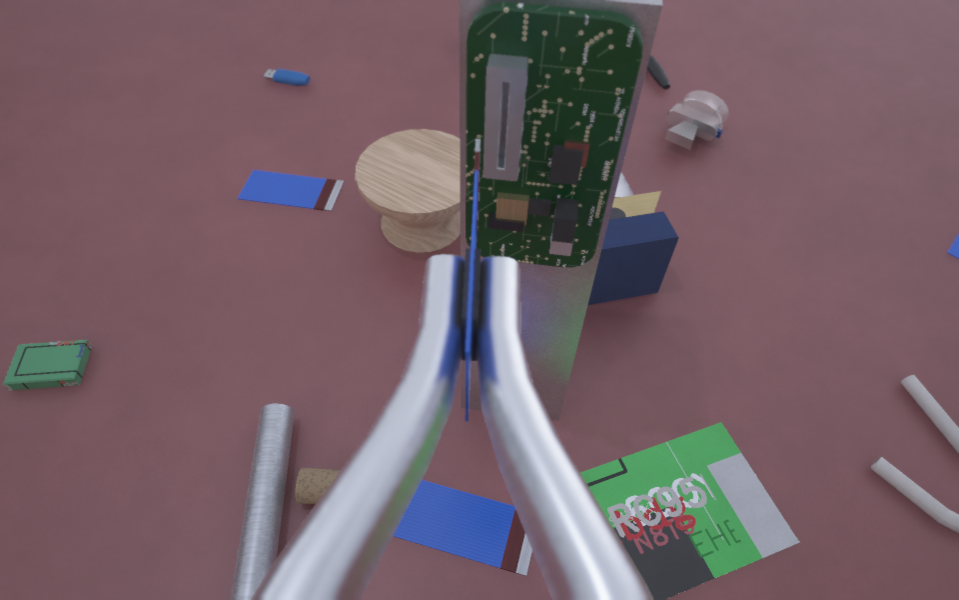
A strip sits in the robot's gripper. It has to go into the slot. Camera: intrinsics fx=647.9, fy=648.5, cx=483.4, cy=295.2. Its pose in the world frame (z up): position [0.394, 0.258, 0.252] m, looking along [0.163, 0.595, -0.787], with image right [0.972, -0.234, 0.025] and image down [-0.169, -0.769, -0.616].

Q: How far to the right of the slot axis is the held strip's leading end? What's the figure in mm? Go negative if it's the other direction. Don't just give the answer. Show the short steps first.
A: Leading end at (477, 182), slot at (503, 128)
Gap along the axis ≈ 16.0 mm
Pushed straight in, it lands at (486, 137)
Its miss has a component of 15.2 px to the left
Scale that way ≈ 4.19 px/mm
Offset = 15.2 / 4.19 = 3.6 mm
=> -3.6
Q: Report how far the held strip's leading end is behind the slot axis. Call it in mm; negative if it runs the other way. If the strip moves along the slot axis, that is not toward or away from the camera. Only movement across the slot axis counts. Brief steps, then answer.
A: Leading end at (477, 182), slot at (503, 128)
Gap along the axis ≈ 16.0 mm
Pushed straight in, it lands at (486, 137)
Its miss has a component of 12.2 px away from the viewer
Scale that way ≈ 3.4 px/mm
Offset = 12.2 / 3.4 = 3.6 mm
=> 3.6
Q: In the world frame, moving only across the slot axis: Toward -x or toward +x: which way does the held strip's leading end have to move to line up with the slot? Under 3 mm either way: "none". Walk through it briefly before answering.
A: Move to the right ≈ 3.6 mm, along [0.93, -0.35, -0.11]
Move away from the viewer ≈ -3.6 mm, along [-0.11, 0.04, -0.99]
x: 3.6 × 0.93 + -3.6 × -0.11 = 3.7 mm
=> +x
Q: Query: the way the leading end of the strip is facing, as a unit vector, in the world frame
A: [0.26, 0.97, 0.00]
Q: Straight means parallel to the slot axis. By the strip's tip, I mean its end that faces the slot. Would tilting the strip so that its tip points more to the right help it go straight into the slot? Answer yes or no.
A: yes
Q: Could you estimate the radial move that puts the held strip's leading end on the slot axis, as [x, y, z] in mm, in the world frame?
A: [3.8, -1.4, 3.1]
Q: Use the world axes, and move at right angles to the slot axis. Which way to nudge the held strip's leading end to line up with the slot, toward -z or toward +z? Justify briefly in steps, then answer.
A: Move to the right ≈ 3.6 mm, along [0.93, -0.35, -0.11]
Move away from the viewer ≈ -3.6 mm, along [-0.11, 0.04, -0.99]
z: 3.6 × -0.11 + -3.6 × -0.99 = 3.2 mm
=> +z
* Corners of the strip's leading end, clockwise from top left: (475, 139), (480, 139), (478, 219), (474, 219)
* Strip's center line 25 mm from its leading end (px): (473, 266)
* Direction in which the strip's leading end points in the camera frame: [0.03, -0.79, 0.62]
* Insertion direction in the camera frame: [0.13, -0.78, 0.61]
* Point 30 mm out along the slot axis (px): (487, 217)
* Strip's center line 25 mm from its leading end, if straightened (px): (460, 265)
